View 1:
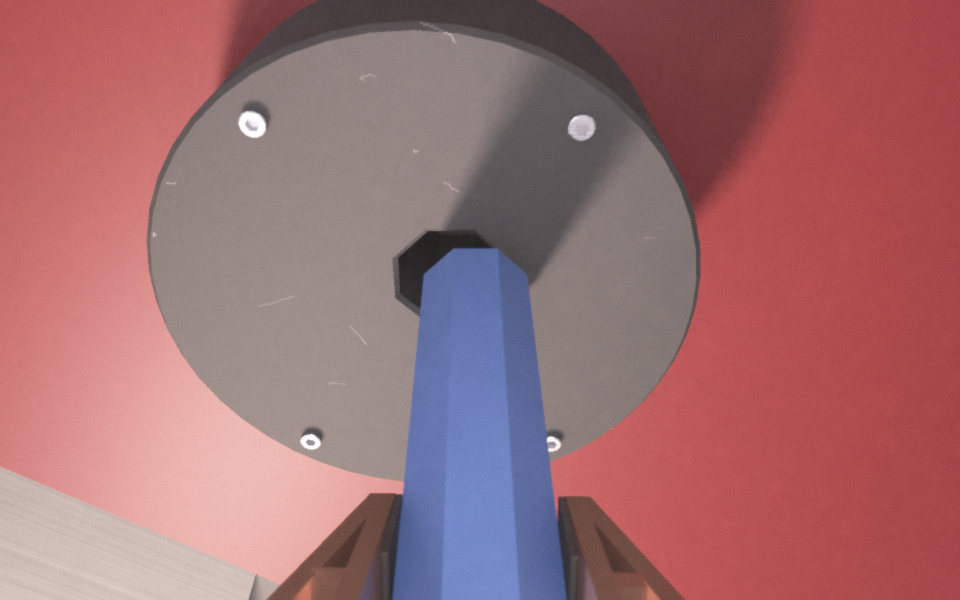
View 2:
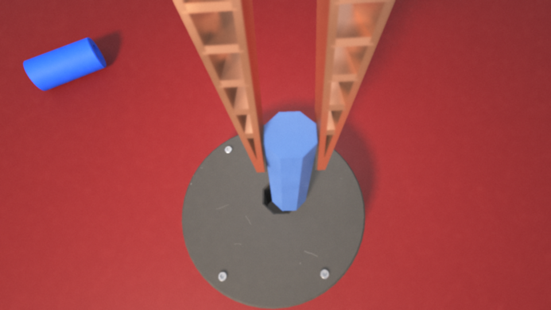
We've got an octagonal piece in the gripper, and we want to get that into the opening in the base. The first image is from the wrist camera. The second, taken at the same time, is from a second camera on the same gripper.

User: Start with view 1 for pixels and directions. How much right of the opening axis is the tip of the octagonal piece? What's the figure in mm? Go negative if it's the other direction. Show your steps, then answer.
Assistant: Tip at [475, 292], opening at [450, 279]
Gap along the axis ≈ 3.7 mm
Pushed straight in, it lands at [475, 281]
Its miss has a component of 24.7 px right
Scale that way ≈ 4.93 px/mm
Offset = 24.7 / 4.93 = 5.0 mm
=> 5.0
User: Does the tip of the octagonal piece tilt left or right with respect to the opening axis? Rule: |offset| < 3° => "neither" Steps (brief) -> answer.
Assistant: Tip at [475, 292]
50 mm back along its center line: [477, 492]
If it were straight, that would be at [471, 493]
The difference has a component of 5.9 px right
At about 7.08 px/mm, that's 5.9 / 7.08 = 0.8 mm
Its rear end leans asin(0.8 / 50) = 1° that way, so its tip points left
=> neither
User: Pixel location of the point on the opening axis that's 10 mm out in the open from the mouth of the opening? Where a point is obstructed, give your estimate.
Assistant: [448, 308]
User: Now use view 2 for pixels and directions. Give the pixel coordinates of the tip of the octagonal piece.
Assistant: [288, 194]
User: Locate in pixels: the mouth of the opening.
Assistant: [280, 195]
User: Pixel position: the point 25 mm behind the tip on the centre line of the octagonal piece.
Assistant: [289, 180]
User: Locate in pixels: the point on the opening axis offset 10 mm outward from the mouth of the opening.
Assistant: [280, 190]
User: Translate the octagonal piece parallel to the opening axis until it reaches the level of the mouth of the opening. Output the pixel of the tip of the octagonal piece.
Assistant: [288, 196]
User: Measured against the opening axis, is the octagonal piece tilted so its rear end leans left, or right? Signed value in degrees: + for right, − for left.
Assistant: 1
